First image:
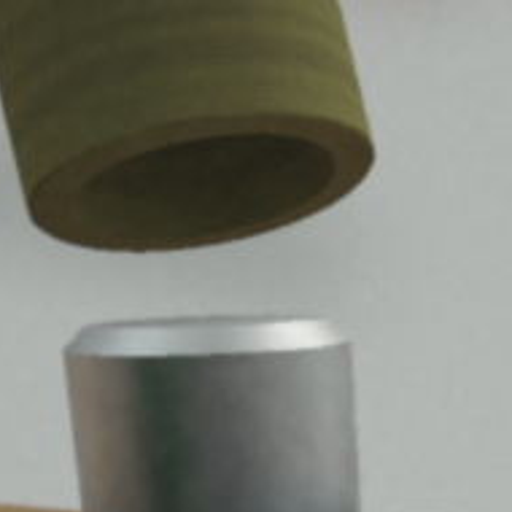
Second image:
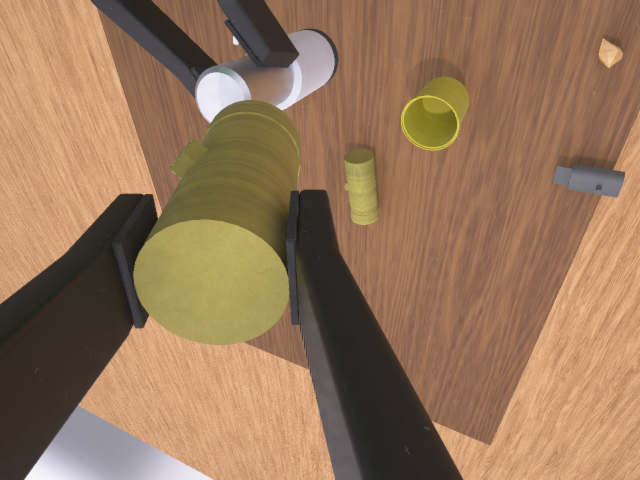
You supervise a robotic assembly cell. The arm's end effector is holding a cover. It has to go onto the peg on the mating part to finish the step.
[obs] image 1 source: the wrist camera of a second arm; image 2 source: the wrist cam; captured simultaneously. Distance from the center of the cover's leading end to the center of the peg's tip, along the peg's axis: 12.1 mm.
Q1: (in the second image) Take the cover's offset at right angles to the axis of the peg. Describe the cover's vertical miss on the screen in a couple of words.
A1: Too far down

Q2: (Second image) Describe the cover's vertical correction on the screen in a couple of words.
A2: Move it up

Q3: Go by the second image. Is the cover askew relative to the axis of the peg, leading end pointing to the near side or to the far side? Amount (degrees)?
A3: 16° to the far side

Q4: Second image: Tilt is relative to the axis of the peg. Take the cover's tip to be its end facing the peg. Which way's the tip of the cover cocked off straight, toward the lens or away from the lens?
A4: Away

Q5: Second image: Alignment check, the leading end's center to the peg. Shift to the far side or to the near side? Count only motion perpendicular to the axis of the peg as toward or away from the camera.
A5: far side

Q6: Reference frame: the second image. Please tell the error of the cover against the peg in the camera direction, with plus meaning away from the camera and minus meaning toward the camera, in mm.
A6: -10 mm
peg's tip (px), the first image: (208, 321)
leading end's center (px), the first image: (207, 191)
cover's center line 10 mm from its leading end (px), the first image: (184, 97)
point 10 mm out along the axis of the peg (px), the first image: (197, 204)
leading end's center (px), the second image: (254, 147)
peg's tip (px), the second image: (220, 100)
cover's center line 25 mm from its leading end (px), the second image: (246, 173)
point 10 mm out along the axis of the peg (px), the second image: (207, 106)
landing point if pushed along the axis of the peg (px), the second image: (267, 138)
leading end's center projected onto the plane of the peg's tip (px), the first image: (217, 310)

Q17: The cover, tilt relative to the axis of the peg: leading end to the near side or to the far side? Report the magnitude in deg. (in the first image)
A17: 18° to the near side

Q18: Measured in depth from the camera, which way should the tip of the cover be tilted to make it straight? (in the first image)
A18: Away from the camera

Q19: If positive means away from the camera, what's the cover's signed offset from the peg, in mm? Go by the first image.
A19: +24 mm

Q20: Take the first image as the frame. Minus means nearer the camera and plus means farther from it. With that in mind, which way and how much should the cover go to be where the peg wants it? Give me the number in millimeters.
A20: -24 mm
